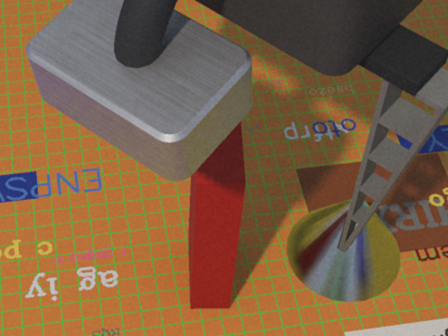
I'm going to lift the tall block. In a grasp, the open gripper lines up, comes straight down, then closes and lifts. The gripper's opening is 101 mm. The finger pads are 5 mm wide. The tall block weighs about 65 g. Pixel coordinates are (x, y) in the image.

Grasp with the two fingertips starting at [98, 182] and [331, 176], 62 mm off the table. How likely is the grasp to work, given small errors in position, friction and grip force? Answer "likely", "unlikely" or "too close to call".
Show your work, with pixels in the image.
Way in: clear.
The fingers overlap it by 36 mm from their tips.
Width at the pads: 18 mm
Once gripped, the pads press on it head-on.
Weight: about 65 g
Center of mass: [213, 214], 9 mm horizontally from the middle of where it's gripped
The pads can hold that.
Answer: likely
